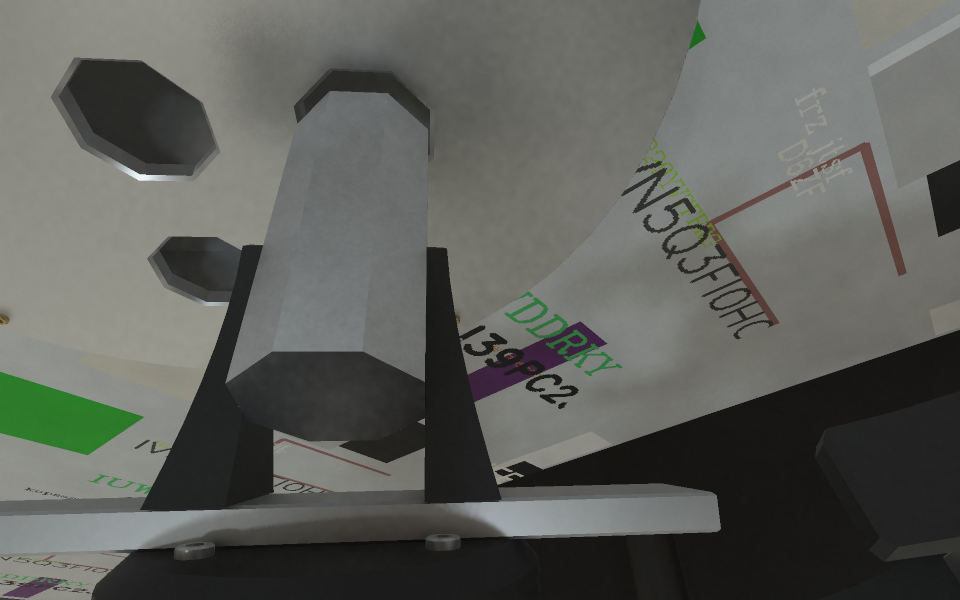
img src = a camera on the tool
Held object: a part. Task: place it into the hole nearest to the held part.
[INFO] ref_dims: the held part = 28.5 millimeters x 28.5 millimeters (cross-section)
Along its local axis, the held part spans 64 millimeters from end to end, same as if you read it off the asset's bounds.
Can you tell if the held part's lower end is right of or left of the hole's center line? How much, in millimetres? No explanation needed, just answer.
0 mm
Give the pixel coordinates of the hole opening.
(367, 133)
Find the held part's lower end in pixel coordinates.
(365, 149)
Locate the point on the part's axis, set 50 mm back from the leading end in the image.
(341, 328)
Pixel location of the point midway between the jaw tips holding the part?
(351, 254)
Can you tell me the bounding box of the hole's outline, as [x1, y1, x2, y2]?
[300, 73, 430, 183]
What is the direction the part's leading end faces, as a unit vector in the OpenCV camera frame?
[-0.05, -0.78, 0.62]
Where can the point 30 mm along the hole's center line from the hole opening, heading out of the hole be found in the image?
(355, 221)
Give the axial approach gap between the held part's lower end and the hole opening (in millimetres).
6 mm
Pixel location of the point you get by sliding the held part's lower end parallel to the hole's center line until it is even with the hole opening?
(367, 133)
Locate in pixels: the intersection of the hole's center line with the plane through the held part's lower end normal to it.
(365, 149)
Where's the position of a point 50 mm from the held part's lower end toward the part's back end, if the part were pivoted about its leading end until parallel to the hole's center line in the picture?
(341, 328)
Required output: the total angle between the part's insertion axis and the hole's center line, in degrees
0°
